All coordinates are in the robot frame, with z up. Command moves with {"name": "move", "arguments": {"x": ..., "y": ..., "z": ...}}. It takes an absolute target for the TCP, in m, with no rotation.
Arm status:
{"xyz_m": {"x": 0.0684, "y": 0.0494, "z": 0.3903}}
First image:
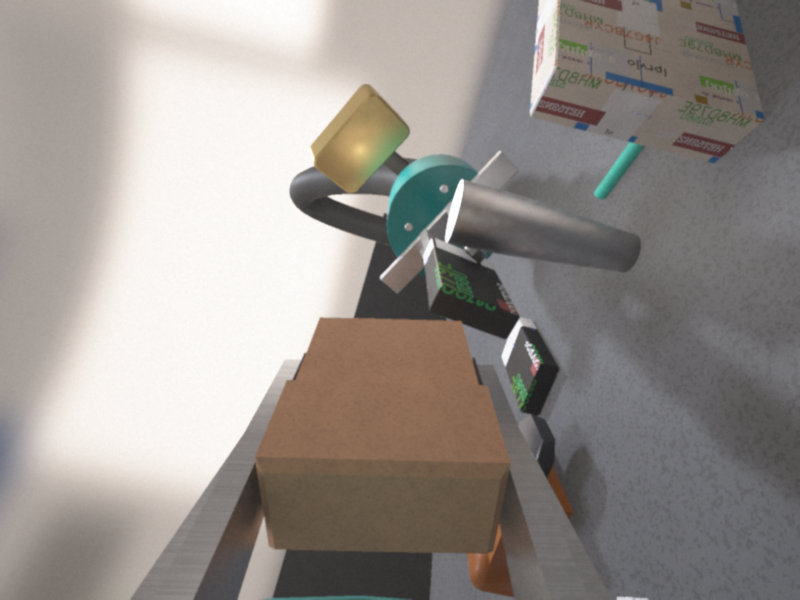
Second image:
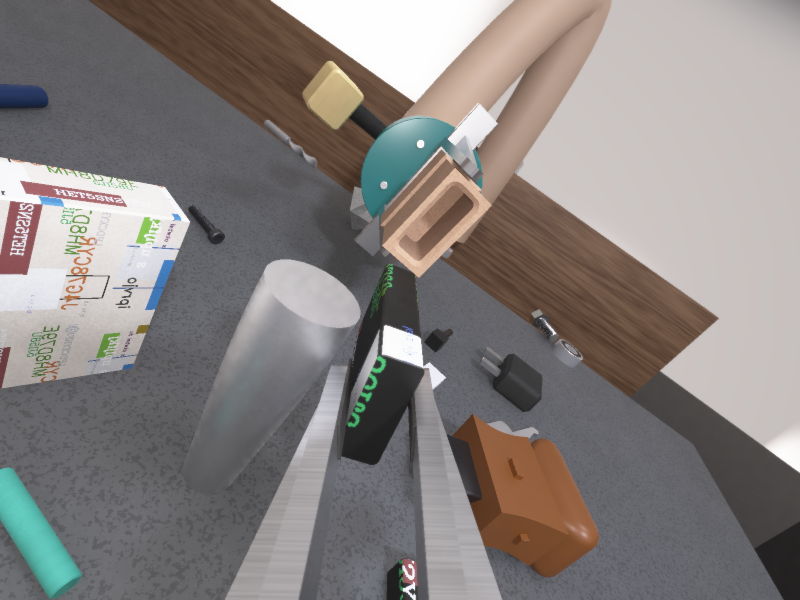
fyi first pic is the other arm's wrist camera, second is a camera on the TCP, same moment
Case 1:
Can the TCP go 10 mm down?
{"name": "move", "arguments": {"x": 0.0684, "y": 0.0494, "z": 0.3803}}
